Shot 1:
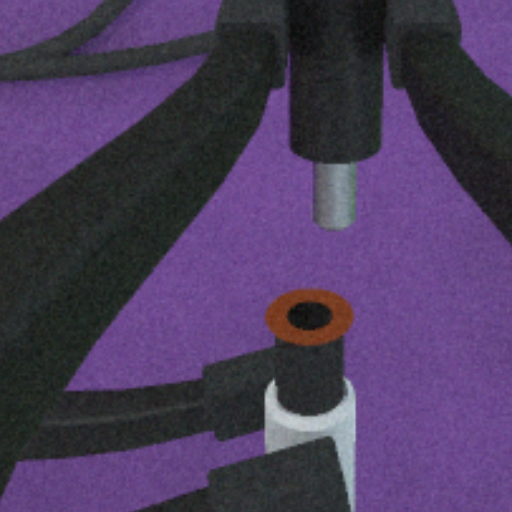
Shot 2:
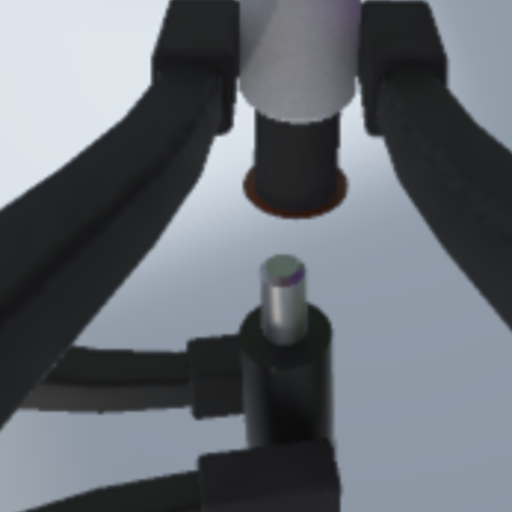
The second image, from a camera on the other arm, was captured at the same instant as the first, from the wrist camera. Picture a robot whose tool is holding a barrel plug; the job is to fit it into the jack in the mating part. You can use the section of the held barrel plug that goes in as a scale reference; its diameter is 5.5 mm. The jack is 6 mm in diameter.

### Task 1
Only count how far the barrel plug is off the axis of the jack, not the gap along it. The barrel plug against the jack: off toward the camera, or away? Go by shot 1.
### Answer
toward the camera

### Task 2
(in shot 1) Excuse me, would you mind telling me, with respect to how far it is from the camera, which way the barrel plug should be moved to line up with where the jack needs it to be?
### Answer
Farther from the camera

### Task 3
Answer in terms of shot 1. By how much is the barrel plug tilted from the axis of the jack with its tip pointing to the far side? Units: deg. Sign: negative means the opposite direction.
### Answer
-3

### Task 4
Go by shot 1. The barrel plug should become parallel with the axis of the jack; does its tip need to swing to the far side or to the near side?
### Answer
Far side

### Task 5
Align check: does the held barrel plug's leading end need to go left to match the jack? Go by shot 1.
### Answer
Yes

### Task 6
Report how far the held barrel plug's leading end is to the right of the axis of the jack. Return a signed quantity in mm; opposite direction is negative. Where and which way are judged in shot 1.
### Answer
3.1

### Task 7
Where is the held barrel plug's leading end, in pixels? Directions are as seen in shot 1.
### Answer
[333, 223]

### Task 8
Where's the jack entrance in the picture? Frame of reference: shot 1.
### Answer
[309, 315]

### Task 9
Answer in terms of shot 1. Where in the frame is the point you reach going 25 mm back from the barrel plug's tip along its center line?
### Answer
[336, 35]

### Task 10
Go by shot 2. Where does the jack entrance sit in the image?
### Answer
[295, 184]

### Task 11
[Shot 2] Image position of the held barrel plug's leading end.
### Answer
[282, 265]

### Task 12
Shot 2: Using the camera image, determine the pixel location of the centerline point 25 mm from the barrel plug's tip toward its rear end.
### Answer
[289, 411]

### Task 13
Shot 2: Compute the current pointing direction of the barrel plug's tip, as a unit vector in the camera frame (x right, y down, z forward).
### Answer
[-0.02, -0.87, -0.50]

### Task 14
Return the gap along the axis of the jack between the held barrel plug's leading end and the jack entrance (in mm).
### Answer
14.4 mm

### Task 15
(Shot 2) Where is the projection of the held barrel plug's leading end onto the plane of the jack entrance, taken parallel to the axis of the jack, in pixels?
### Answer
[284, 167]

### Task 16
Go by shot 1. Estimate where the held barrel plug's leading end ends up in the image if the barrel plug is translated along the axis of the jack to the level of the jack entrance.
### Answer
[333, 319]

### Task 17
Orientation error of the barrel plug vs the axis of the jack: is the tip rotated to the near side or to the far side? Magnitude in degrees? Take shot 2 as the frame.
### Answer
Near side, 1 degree

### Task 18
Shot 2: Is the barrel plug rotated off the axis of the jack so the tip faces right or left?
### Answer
Left

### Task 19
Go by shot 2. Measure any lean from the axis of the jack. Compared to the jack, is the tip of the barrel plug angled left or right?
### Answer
Left.
